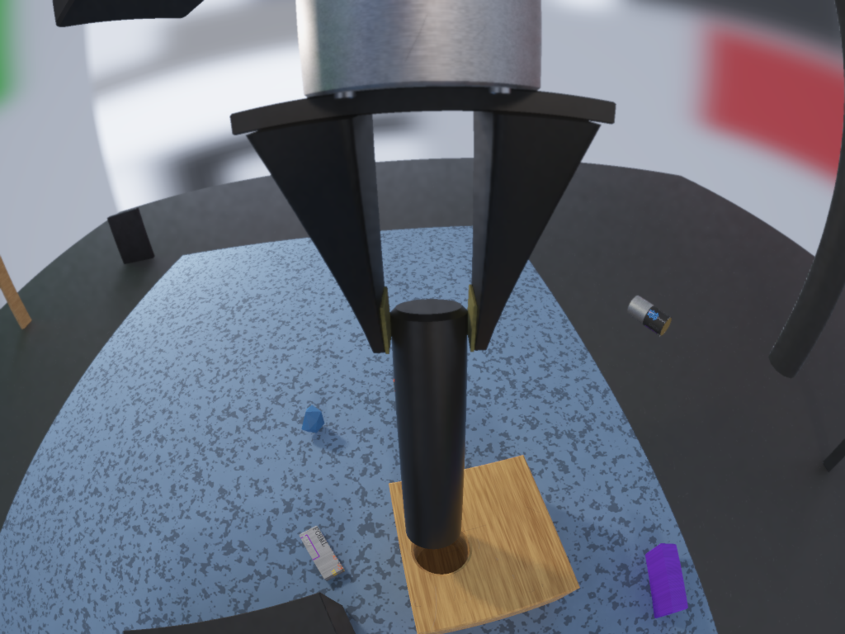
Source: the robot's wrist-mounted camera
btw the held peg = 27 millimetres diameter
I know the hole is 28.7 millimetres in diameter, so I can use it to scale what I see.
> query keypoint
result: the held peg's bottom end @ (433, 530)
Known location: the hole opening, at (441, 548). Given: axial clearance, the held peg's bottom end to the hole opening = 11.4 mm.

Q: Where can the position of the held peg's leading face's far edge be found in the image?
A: (434, 514)
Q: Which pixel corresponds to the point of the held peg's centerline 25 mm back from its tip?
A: (432, 495)
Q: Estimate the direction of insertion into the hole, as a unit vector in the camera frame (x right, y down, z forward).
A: [0.03, 0.81, 0.59]
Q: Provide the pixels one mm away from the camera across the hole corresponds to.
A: 1.8
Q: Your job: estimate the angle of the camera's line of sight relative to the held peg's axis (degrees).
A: 40.6
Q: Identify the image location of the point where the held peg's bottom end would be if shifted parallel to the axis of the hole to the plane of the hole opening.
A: (433, 537)
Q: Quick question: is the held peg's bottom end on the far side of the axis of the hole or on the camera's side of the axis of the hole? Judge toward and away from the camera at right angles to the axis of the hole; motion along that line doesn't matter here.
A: far side
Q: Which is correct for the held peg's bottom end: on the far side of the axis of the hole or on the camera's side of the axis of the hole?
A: far side
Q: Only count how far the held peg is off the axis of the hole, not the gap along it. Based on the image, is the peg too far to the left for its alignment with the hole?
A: Yes
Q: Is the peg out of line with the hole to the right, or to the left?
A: left
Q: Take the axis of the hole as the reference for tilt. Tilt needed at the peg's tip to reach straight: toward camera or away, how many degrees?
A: Away, 21.5°
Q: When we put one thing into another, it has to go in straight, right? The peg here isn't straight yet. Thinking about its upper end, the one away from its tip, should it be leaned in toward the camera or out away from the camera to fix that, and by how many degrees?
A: In toward the camera, 21.5 degrees.
